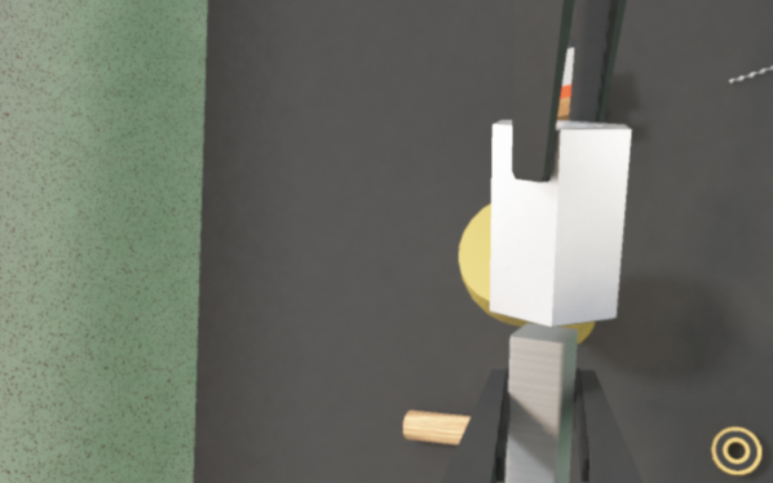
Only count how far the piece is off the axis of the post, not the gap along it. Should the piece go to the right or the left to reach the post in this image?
The left
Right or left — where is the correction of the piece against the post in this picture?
Left
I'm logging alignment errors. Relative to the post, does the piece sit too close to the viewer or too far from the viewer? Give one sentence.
It sits too close to the viewer.
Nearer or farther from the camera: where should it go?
farther
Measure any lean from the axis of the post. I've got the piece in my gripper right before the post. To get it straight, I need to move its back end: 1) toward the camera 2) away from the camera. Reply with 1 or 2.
2
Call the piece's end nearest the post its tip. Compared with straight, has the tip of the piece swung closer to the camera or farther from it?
farther
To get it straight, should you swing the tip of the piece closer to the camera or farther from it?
closer
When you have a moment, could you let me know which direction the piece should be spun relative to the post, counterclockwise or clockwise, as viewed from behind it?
Counterclockwise
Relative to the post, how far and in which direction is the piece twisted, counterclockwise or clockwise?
It's twisted 15° clockwise.
